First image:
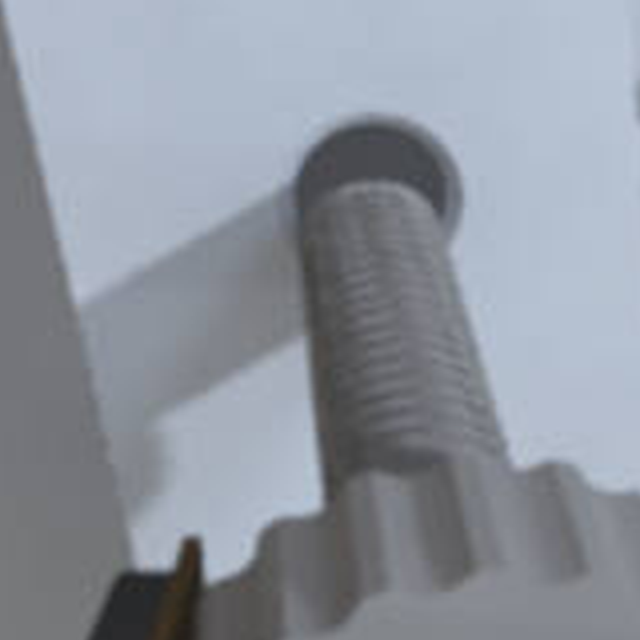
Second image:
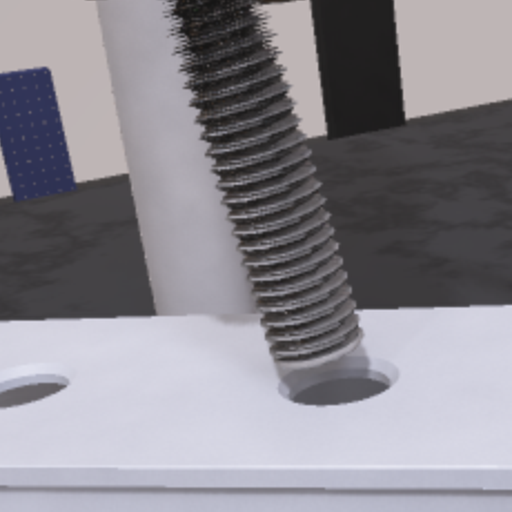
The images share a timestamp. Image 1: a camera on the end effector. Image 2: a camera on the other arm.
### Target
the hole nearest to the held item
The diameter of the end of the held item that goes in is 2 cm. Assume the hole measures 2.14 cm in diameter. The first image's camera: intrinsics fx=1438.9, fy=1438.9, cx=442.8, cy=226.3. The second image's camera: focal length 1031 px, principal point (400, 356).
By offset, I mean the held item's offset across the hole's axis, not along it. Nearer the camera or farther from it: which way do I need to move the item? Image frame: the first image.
Nearer the camera.
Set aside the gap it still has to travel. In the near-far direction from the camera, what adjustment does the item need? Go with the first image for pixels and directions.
Move it nearer the camera.
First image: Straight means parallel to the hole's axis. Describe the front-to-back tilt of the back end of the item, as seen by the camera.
Leaning away from the camera
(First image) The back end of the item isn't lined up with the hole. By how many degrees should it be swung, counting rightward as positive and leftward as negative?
-2°
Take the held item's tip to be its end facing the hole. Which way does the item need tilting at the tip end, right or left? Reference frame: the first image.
Right
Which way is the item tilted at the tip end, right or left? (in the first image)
Left
